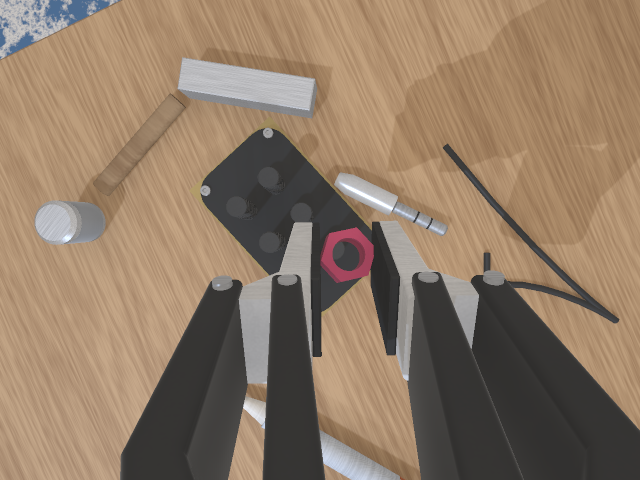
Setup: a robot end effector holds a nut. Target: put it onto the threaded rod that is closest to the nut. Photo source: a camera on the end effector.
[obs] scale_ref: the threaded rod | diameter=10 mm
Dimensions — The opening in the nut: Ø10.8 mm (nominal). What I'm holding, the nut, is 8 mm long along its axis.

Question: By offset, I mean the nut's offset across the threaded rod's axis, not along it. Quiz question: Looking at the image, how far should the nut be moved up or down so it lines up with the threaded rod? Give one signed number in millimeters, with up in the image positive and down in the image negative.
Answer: +2 mm
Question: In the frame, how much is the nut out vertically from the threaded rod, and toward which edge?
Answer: 2 mm, toward the bottom edge
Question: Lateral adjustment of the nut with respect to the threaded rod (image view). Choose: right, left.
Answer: Left
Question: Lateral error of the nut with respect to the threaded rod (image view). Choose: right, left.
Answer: Right
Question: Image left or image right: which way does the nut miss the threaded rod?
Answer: Image right
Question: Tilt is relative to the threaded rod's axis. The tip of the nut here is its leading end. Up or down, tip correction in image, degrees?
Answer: Up 8°
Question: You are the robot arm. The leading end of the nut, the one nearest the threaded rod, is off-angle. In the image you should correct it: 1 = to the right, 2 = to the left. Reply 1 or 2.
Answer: 1
